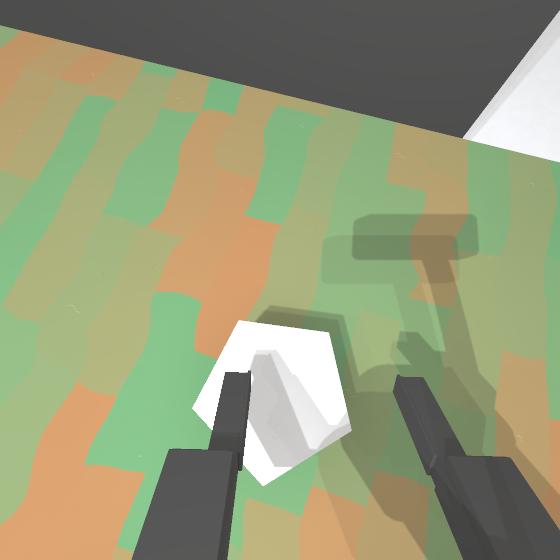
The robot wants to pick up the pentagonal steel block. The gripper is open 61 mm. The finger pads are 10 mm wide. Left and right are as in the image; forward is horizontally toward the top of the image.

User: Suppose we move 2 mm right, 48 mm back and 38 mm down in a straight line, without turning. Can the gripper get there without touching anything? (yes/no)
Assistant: no
